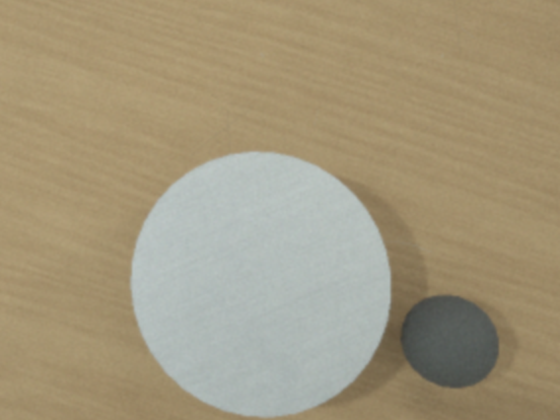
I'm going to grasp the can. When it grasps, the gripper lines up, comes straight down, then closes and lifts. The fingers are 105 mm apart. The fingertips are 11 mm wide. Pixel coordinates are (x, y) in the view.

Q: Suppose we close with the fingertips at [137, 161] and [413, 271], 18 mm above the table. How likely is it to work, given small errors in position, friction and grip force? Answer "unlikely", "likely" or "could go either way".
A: could go either way
